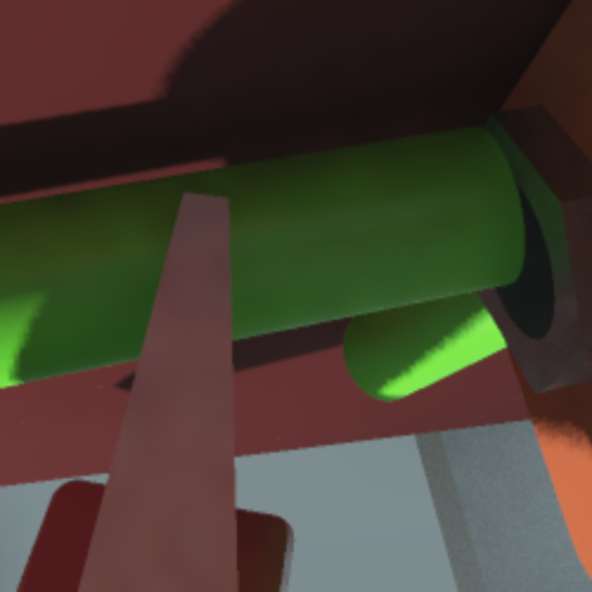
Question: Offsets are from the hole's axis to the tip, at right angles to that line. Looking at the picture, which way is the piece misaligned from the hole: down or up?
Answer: Up
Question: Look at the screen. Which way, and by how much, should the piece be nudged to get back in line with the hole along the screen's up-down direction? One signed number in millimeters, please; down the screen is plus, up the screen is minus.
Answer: +6.4 mm
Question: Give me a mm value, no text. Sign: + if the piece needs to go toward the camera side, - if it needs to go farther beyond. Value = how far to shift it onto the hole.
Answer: 3.2
